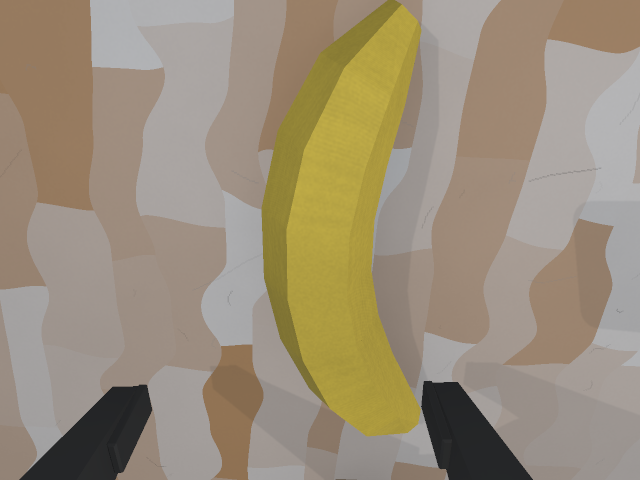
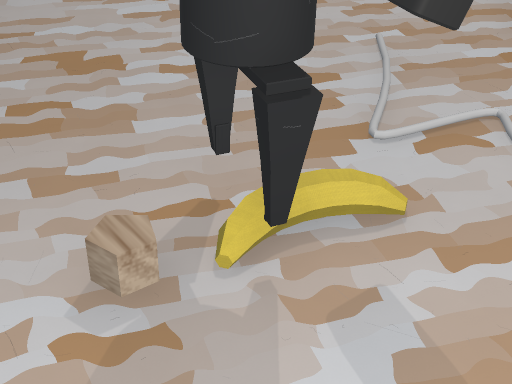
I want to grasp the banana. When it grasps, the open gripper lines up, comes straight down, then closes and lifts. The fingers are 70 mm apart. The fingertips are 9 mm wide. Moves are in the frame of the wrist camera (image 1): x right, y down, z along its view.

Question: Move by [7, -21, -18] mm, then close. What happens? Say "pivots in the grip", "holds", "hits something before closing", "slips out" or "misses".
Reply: misses
